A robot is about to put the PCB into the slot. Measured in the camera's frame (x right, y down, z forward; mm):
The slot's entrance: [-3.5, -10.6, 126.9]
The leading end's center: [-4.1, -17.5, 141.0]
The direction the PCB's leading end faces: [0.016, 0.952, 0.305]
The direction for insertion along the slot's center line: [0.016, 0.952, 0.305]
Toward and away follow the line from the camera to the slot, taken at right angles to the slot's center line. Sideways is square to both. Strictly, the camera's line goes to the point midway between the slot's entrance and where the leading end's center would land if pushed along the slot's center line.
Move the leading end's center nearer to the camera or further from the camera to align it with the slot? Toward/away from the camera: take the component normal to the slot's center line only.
Nearer

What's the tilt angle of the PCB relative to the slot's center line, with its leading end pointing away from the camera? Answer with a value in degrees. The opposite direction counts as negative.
0.0

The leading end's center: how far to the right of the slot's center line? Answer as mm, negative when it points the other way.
0.0
